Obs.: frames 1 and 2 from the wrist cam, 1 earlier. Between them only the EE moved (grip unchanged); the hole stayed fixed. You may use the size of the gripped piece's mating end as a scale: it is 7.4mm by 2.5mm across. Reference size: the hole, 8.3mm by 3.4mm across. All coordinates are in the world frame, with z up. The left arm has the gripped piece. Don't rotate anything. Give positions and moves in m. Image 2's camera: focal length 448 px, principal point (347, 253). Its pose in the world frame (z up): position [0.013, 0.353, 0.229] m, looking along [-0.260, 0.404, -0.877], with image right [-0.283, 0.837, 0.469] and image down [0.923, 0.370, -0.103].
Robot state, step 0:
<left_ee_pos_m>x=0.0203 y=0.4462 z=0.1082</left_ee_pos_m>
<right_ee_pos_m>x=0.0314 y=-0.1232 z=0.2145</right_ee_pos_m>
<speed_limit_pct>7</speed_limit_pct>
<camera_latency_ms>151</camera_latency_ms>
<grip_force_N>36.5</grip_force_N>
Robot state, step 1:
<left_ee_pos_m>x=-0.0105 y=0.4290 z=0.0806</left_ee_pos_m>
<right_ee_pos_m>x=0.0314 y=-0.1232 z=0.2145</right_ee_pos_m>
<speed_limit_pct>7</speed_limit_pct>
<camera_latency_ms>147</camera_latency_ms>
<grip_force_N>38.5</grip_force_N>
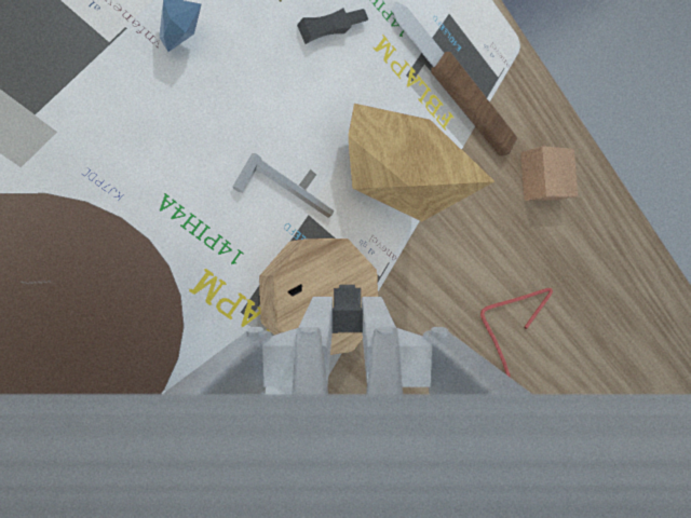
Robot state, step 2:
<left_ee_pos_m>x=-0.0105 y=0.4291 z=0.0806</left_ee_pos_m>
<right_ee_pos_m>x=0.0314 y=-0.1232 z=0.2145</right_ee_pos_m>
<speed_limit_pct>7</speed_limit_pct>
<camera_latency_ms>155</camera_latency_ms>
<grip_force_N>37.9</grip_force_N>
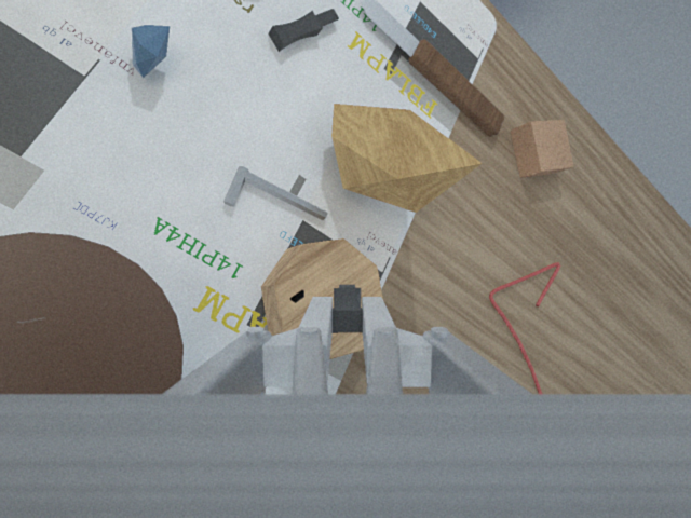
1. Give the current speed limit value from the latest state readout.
7%
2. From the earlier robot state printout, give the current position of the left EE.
x=-0.0105 y=0.4291 z=0.0806
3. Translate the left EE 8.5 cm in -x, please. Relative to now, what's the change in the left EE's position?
x=-0.0850 y=0.0000 z=0.0000
